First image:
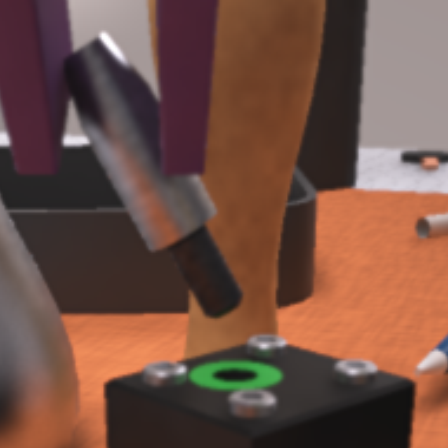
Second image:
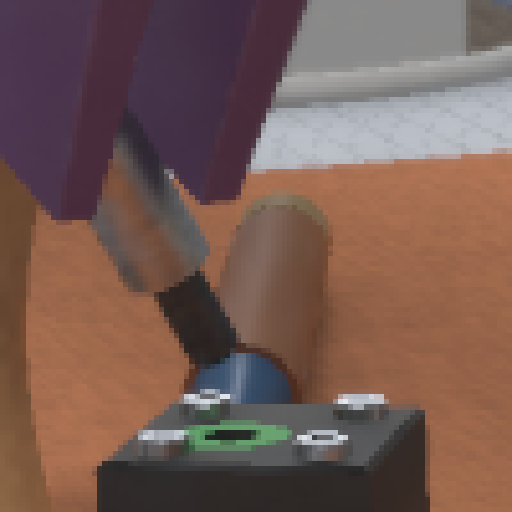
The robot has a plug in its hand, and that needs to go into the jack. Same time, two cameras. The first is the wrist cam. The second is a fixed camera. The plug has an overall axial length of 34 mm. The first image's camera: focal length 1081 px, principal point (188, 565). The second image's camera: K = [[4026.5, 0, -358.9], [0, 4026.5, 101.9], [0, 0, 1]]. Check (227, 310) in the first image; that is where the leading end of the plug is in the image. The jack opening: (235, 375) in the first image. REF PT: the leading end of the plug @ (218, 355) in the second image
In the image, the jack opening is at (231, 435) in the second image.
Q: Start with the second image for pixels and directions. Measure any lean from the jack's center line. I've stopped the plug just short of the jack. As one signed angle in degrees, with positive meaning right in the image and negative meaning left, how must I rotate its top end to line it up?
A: 24°

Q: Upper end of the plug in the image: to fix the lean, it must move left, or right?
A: right

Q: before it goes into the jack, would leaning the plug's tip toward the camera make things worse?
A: no
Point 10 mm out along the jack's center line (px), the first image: (236, 297)
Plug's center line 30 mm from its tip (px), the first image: (100, 80)
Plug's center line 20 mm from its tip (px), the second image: (126, 194)
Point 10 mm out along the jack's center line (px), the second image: (226, 337)
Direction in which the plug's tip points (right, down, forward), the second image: [0.50, 0.81, 0.31]
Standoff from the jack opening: 8 mm
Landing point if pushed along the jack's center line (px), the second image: (222, 437)
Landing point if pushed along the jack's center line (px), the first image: (226, 375)
